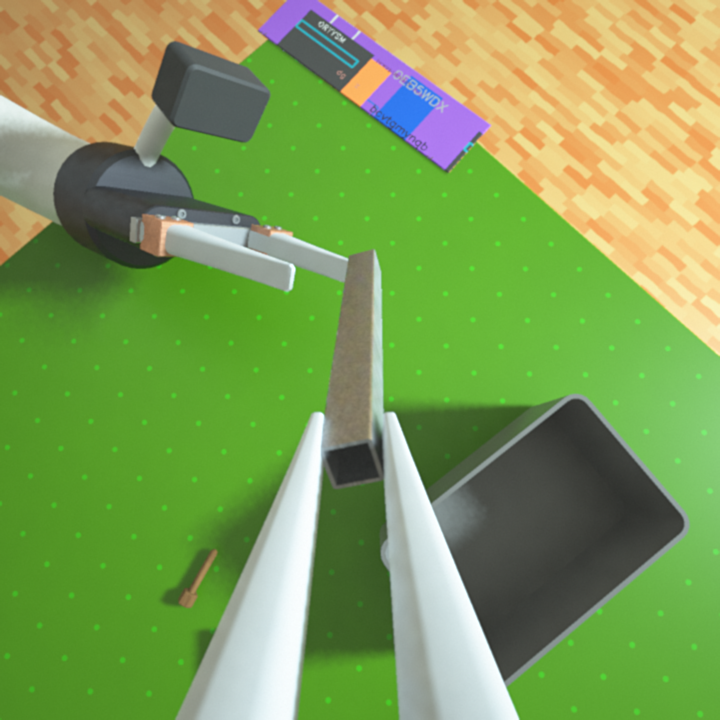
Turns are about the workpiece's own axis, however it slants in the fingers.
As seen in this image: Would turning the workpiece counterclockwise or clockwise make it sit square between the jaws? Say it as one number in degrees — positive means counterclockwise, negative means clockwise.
-15
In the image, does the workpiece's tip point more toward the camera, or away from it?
Away
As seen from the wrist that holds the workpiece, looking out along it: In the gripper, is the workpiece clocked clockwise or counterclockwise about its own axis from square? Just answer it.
Counterclockwise
